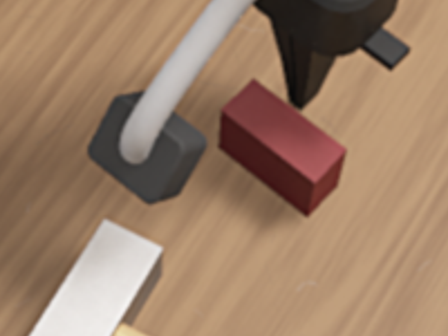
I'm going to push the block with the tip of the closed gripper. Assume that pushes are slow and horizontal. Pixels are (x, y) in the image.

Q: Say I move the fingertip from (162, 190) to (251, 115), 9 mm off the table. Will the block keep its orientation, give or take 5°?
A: No
